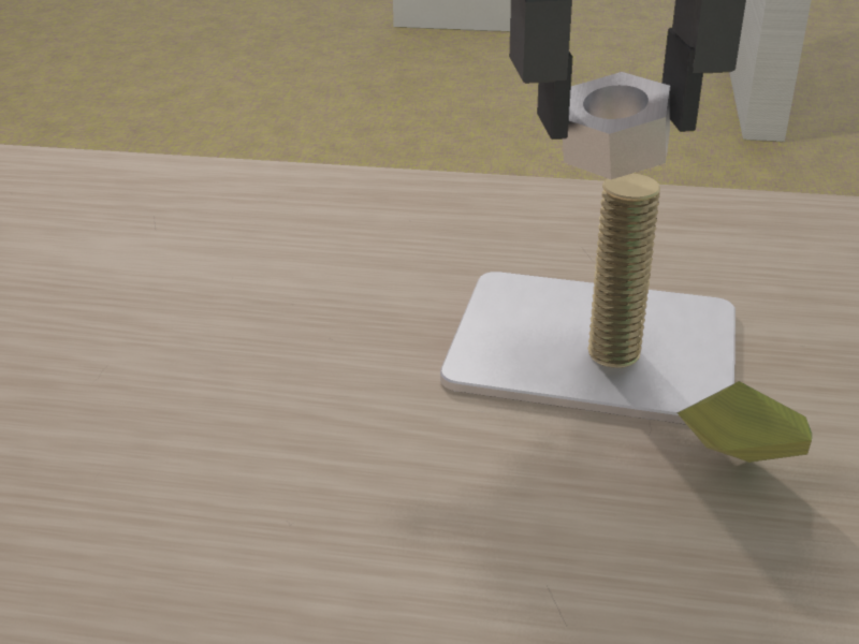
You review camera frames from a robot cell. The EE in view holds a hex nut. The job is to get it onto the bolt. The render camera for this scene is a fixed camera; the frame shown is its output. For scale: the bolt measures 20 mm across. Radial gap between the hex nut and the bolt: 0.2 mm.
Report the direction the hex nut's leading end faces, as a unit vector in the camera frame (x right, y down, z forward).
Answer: [0.15, 0.73, 0.66]
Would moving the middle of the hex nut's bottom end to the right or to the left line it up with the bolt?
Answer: right
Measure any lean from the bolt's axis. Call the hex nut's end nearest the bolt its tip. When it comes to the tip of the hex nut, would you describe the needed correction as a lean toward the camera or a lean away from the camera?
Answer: Toward
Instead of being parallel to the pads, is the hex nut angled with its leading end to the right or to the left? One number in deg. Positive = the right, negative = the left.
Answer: 9
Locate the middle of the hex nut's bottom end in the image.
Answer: (617, 147)
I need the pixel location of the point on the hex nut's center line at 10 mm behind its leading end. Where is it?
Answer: (616, 120)
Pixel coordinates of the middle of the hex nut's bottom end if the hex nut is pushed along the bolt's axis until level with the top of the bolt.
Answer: (613, 192)
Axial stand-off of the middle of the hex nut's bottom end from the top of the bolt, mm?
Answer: 16 mm
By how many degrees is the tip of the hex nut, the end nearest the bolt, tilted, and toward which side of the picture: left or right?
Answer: 6° to the right
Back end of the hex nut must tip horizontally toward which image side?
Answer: Right
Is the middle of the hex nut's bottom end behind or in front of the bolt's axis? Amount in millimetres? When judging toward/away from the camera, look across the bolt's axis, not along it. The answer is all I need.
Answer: 7 mm in front
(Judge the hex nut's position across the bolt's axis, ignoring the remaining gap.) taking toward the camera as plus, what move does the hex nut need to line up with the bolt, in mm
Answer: -7 mm
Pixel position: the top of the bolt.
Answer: (631, 184)
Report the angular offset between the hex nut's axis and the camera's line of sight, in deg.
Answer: 57
